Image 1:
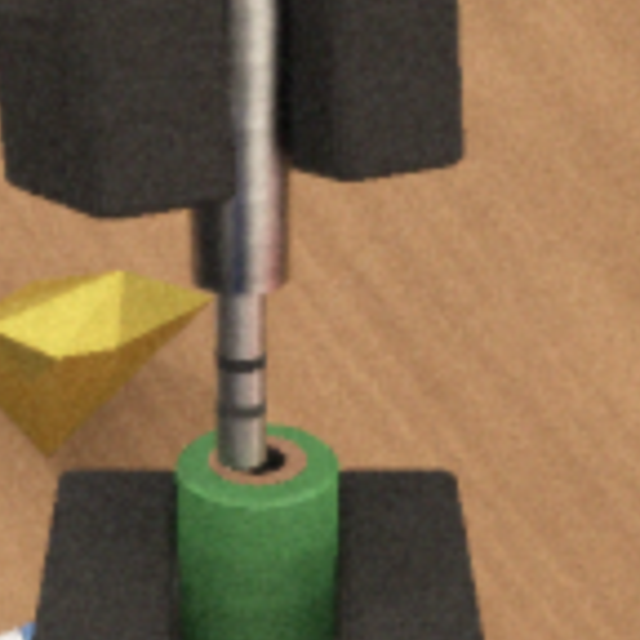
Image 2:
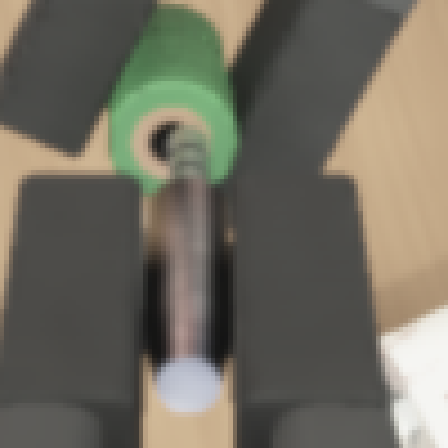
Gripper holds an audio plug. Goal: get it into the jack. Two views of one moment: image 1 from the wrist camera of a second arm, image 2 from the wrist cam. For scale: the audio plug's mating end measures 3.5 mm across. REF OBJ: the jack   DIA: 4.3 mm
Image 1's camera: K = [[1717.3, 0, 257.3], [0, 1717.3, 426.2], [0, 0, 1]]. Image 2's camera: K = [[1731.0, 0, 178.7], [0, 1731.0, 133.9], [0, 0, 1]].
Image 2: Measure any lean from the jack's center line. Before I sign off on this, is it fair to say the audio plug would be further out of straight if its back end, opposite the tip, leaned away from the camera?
Yes

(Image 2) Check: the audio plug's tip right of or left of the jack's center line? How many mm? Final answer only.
Right, 1.5 mm

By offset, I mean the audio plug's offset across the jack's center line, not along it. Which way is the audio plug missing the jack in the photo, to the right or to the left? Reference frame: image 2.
It's missing it to the right.

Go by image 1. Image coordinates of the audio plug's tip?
(241, 463)

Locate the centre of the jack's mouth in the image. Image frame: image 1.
(257, 459)

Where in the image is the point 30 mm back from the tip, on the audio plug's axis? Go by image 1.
(237, 37)

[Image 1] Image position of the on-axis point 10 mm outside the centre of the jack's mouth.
(257, 333)

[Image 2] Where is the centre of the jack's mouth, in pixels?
(171, 143)

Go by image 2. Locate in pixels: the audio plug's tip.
(188, 140)

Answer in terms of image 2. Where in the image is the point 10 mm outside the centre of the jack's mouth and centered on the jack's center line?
(173, 187)

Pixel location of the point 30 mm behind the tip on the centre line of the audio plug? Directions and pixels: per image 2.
(188, 314)

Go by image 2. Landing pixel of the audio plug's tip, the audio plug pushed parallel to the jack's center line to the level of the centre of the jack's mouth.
(188, 139)

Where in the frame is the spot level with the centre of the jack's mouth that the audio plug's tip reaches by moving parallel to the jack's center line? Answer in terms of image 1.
(241, 466)
